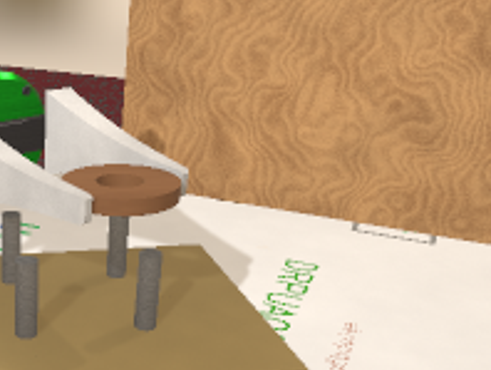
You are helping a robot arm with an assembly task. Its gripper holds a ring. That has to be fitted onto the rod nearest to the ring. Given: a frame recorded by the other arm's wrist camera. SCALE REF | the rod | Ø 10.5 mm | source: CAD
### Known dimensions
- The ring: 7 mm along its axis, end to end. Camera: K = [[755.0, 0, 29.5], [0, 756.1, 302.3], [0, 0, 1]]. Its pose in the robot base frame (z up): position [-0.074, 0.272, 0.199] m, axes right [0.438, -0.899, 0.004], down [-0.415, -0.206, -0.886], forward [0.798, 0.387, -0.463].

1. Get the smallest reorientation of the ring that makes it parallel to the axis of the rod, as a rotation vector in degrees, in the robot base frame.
[2, -1, 0]

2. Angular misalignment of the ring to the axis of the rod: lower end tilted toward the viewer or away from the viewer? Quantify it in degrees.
1.5° toward

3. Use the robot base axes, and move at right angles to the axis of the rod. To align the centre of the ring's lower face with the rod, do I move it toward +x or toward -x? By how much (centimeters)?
Can't tell exactly from this view: probably between 0.8 cm +x and 1.8 cm +x. A closer look or another angle would help.

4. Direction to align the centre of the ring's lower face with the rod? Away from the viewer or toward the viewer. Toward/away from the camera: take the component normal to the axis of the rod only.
away

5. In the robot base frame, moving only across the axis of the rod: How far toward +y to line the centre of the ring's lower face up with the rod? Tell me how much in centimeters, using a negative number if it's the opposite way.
-1.2

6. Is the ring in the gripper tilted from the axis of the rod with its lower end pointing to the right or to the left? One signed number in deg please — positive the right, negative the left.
1.5

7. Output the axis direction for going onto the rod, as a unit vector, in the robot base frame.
[0.00, 0.00, -1.00]

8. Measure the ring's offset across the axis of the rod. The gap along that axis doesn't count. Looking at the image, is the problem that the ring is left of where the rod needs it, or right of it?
It's left of it.

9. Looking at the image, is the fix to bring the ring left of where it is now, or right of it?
The fix is to bring it right.
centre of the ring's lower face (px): x=119, y=196
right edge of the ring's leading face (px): x=180, y=198
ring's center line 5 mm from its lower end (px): x=119, y=185
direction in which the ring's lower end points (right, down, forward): [0.02, 0.90, 0.44]
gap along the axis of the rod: 2.9 cm
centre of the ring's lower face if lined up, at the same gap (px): x=156, y=192
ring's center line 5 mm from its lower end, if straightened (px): x=120, y=185
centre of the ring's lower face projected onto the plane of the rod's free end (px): x=115, y=258
